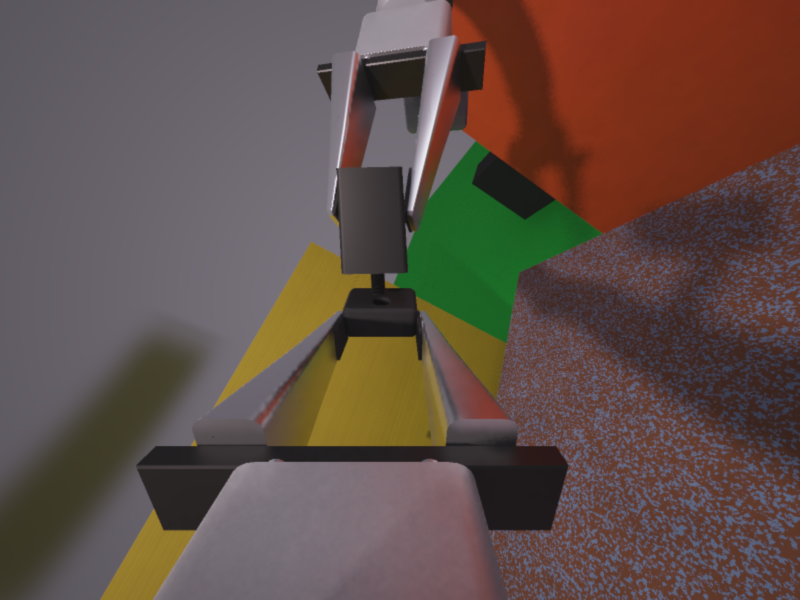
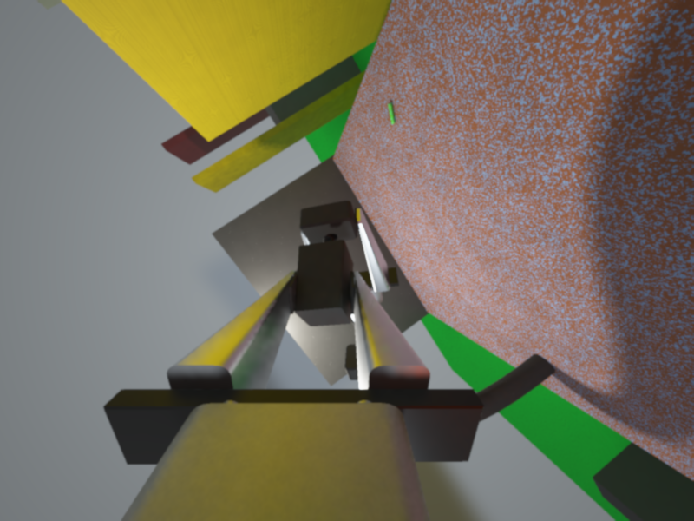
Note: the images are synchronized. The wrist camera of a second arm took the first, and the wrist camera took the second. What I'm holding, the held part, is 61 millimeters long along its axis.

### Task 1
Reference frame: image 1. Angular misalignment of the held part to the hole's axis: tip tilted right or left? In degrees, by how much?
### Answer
1° right

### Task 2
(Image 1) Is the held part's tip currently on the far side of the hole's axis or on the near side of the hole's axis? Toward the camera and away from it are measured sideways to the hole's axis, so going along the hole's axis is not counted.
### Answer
far side

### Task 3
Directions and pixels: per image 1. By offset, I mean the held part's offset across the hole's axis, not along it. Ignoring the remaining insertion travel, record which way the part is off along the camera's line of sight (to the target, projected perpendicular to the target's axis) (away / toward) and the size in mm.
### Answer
Away, 3.6 mm

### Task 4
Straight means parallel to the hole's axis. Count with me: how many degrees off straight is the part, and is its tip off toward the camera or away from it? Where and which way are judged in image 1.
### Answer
6 degrees, toward the camera.

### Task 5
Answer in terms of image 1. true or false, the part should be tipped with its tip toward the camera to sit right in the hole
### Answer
false
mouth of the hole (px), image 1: (381, 301)
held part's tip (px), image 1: (378, 293)
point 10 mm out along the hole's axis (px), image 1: (381, 284)
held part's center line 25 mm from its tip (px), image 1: (376, 247)
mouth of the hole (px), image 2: (331, 237)
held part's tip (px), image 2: (328, 238)
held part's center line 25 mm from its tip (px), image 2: (326, 266)
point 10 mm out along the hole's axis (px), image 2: (332, 248)
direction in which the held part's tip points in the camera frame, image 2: [0.00, -0.83, 0.55]
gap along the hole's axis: 0.0032 m
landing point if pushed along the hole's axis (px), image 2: (328, 235)
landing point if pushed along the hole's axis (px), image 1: (378, 298)

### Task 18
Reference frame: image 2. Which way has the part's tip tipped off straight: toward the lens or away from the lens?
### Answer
Away from the lens, by 5°.

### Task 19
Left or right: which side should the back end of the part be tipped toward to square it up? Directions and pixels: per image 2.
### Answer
Right

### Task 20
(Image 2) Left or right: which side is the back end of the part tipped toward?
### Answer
Left
